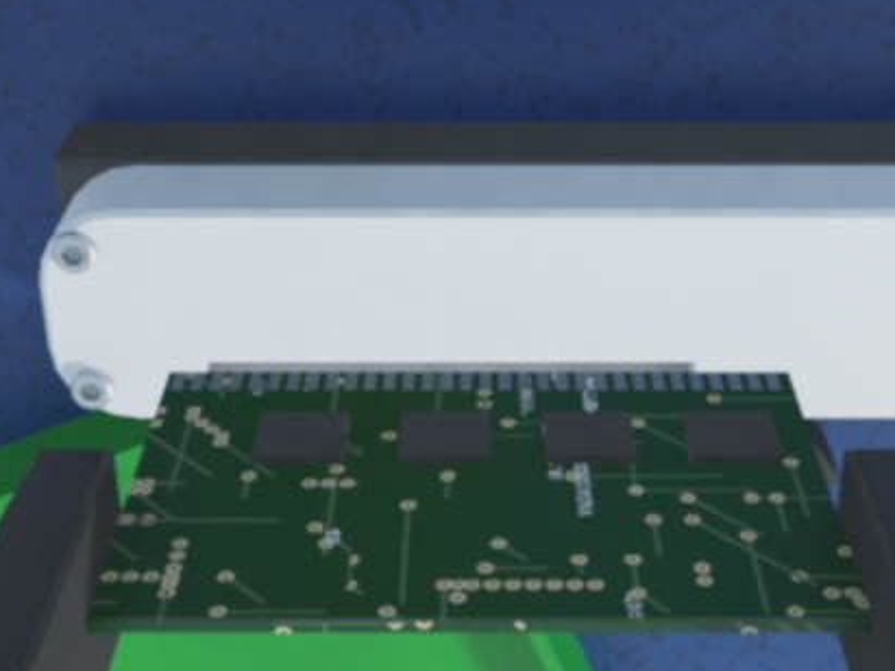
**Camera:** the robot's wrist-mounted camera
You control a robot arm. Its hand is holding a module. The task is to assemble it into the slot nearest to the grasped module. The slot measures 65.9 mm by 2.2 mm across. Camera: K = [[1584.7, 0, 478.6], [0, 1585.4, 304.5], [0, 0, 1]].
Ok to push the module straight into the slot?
Not yet. Move the module 3.5 mm left and 23.0 mm away from the camera. Then slide it straight in.
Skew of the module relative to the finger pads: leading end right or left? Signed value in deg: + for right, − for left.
0
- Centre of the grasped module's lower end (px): [479, 376]
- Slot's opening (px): [449, 369]
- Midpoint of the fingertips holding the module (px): [479, 523]
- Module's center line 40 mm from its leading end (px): [479, 620]
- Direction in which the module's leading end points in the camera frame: [0.00, -0.47, 0.88]
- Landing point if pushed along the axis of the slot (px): [479, 215]
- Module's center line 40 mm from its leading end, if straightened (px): [479, 620]
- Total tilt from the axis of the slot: 0°
